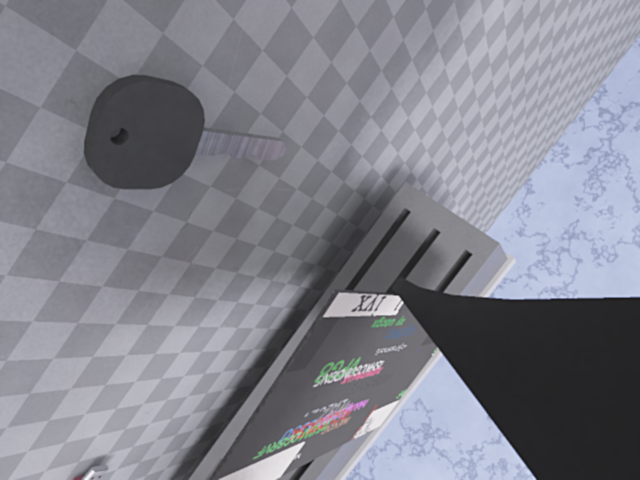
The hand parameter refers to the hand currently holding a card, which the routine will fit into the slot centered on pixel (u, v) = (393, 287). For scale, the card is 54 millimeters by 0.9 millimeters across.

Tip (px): (424, 364)
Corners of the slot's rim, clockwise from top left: (434, 227), (440, 232), (355, 346), (349, 340)
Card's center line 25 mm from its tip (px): (394, 373)
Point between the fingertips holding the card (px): (321, 395)
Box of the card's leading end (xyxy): [380, 301, 472, 422]
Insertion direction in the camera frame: [0.43, 0.17, 0.89]
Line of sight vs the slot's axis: 17°
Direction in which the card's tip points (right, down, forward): [0.54, 0.13, 0.83]
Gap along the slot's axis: 20 mm
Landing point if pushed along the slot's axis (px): (436, 360)

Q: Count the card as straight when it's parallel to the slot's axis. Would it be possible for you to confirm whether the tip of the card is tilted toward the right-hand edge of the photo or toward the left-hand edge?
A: It is tilted toward the right-hand edge.

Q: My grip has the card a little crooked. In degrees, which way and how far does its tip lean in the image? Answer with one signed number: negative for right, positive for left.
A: -7°

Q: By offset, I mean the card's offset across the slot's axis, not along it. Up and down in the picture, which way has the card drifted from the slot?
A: Down

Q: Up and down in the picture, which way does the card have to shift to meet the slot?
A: Up

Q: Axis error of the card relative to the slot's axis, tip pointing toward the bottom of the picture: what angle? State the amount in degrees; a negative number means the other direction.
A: -2

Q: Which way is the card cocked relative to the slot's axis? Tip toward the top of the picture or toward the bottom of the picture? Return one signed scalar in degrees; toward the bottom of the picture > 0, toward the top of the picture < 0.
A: -2
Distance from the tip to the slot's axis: 31 mm
